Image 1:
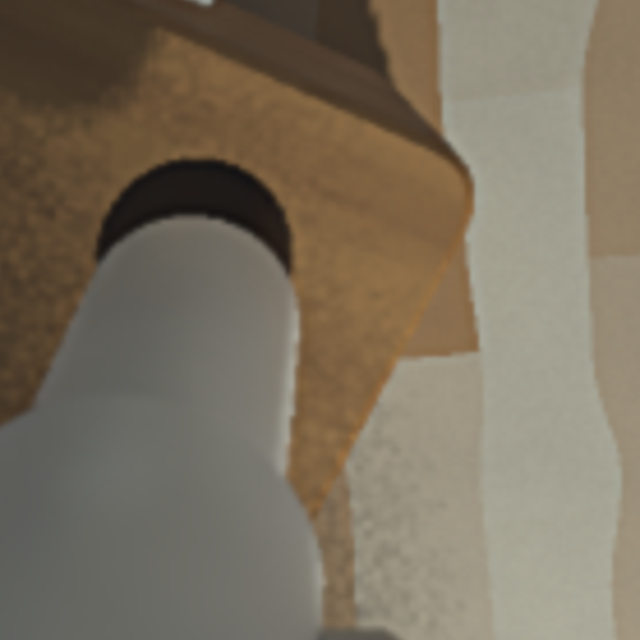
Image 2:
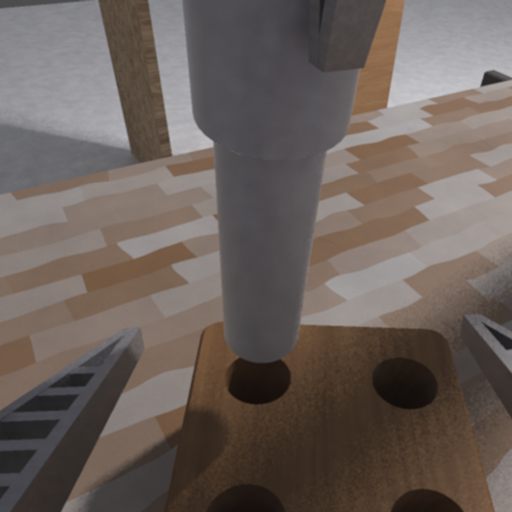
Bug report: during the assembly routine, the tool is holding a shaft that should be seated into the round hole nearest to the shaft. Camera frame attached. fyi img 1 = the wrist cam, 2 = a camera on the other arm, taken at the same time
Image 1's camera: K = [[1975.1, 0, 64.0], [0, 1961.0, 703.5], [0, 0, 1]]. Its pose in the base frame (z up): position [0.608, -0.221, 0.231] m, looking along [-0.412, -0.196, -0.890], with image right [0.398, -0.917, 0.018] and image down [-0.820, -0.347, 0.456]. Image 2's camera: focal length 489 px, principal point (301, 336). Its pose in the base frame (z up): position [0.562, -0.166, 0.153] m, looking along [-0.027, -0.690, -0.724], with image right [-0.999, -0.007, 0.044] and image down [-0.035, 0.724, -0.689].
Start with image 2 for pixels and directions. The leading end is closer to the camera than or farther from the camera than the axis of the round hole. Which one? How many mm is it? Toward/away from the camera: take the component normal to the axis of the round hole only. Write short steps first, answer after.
Image 2: leading end at (261, 336), round hole at (258, 377)
Image 1: leading end at (191, 318), round hole at (194, 257)
Let g be the gap along the axis, d the offset away from image 2's camera, and s the offset to the right in image 2
s ≈ 1.2 mm
In image 2 it looks 10.6 mm out along the axis: 0.63 g + 0.78 d - 0.01 s = 10.6
In image 1 it looks -1.8 mm across the axis (right is positive): 0.8 d - 0.6 s = -1.8
Solving: g = 18.5 mm, d = -1.4 mm
So: Closer, 1.4 mm
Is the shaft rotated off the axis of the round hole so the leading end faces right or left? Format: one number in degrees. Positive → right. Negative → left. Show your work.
Leading end at (261, 336)
50 mm back along its center line: (269, 171)
If it were straight, that would be at (256, 150)
The difference has a component of 11.4 px right
At about 5.55 px/mm, that's 11.4 / 5.55 = 2.1 mm
Its tail end leans asin(2.1 / 50) = 2° that way, so its leading end points left
So: -2
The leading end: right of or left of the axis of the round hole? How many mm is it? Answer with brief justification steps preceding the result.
Leading end at (261, 336), round hole at (258, 377)
Gap along the axis ≈ 18.6 mm
Pushed straight in, it lands at (262, 380)
Its miss has a component of 4.3 px right
Scale that way ≈ 3.5 px/mm
Offset = 4.3 / 3.5 = 1.2 mm
So: Right, 1.2 mm
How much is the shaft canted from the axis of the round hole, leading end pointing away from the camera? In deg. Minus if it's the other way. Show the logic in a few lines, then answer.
If it were straight, the shaft would be seen about 44° from end-on
It's seen about 36° from end-on
Its tail end leans 44 - 36 = 8° closer to the camera, so its leading end points farther from the camera
So: 8
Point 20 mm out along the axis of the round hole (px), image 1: (211, 314)
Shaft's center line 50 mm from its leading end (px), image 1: (136, 524)
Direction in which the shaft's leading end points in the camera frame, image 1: [0.13, -0.45, 0.89]
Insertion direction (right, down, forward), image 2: [-0.04, 0.69, 0.72]
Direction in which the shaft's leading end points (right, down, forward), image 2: [-0.10, 0.58, 0.81]
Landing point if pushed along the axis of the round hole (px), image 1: (177, 264)
